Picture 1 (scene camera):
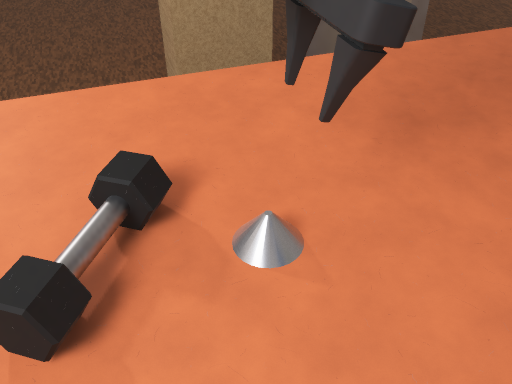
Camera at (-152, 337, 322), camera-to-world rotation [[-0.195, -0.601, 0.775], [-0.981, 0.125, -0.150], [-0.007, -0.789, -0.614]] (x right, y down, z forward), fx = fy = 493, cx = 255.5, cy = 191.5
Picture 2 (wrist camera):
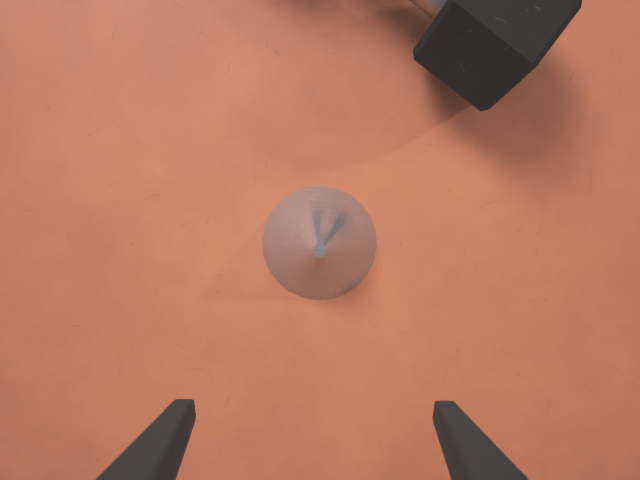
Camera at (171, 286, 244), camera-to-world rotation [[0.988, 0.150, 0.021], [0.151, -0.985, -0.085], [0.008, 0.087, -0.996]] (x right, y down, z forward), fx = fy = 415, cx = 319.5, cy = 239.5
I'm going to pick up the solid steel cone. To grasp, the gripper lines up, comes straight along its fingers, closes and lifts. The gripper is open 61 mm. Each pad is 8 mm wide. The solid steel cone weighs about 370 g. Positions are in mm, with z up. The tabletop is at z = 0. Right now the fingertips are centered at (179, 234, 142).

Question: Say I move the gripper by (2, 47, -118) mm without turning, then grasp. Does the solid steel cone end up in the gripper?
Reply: No
